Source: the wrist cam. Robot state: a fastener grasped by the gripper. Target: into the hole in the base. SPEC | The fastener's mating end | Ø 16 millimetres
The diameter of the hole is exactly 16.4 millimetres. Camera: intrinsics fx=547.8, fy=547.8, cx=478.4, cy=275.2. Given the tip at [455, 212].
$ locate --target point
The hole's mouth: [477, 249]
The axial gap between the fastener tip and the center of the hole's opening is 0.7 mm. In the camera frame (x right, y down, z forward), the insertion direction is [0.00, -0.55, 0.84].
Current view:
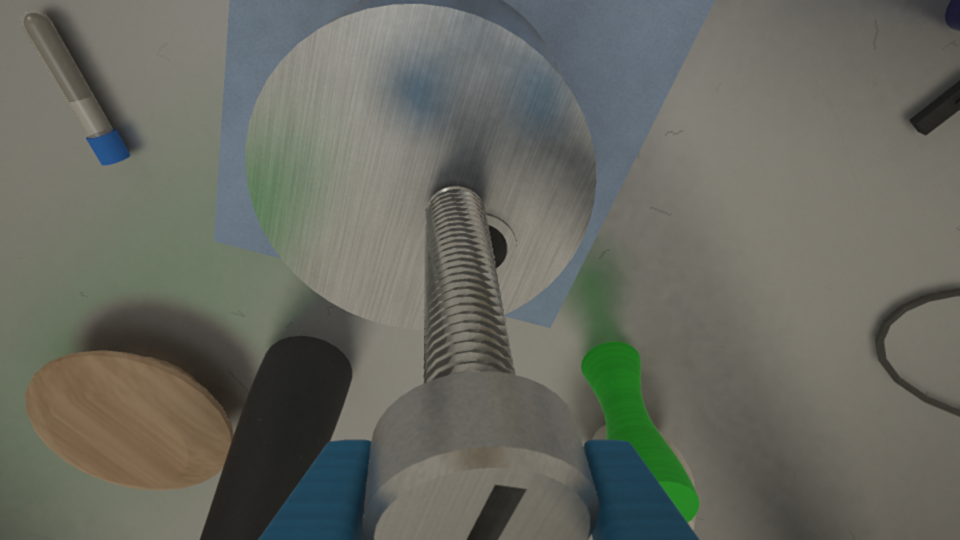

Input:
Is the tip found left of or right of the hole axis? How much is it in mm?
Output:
left, 6.5 mm
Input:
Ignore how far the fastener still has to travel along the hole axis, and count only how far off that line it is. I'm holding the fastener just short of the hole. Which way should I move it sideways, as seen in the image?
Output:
Right.
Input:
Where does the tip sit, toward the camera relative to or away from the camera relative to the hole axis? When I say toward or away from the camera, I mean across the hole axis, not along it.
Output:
toward
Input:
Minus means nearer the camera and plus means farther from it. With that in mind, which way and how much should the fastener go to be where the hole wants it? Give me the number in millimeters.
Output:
+11.4 mm
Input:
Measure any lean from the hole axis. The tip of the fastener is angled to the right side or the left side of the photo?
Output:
It is angled to the left side.
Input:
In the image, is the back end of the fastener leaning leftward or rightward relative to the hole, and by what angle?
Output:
Rightward, 4.3°
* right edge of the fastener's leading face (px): [482, 212]
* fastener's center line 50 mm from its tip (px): [465, 332]
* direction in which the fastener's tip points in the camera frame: [-0.08, -0.55, 0.83]
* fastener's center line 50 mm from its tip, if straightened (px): [445, 332]
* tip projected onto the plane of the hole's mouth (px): [455, 211]
